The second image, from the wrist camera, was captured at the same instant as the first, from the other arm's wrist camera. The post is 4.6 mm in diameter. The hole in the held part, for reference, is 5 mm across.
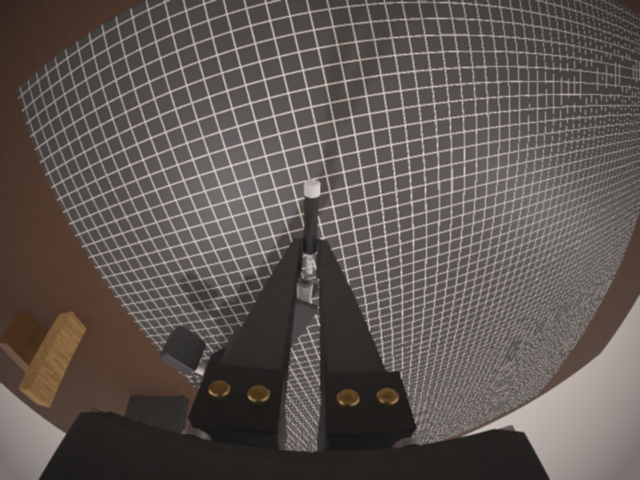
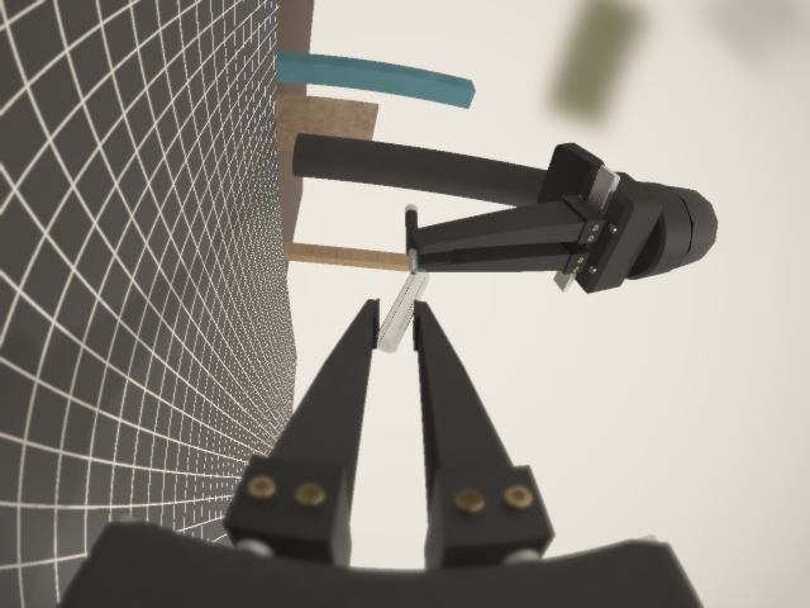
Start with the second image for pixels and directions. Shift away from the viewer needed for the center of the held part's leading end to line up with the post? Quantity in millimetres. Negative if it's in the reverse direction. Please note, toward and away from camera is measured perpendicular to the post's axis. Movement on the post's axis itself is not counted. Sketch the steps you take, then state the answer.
The second image: leading end at (420, 275), post at (413, 272)
The first image: leading end at (305, 280), post at (309, 272)
Let g be the gap along the axis, d the offset away from the second image's camera, and s the offset to the right in the second image
s ≈ 3.4 mm
In the second image it looks 1.5 mm out along the axis: 0.68 g + 0.73 d - 0.01 s = 1.5
In the first image it looks -2.3 mm across the axis (right is positive): 0.99 d - 0.15 s = -2.3
Solving: g = 4.2 mm, d = -1.8 mm
Answer: 1.8

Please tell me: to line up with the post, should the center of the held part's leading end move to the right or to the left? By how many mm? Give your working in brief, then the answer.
Leading end at (420, 275), post at (413, 272)
Gap along the axis ≈ 4.2 mm
Pushed straight on, it lands at (420, 269)
Its miss has a component of 7.1 px to the right
Scale that way ≈ 2.05 px/mm
Offset = 7.1 / 2.05 = 3.5 mm
Answer: left, 3.5 mm

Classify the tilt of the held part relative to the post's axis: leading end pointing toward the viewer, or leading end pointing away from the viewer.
away
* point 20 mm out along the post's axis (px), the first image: (308, 294)
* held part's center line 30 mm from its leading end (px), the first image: (304, 299)
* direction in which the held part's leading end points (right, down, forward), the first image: [0.06, -0.59, -0.80]
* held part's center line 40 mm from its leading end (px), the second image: (389, 335)
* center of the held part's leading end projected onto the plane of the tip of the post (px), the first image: (305, 275)

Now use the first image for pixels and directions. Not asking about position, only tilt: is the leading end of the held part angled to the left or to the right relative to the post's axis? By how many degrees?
right, 1°
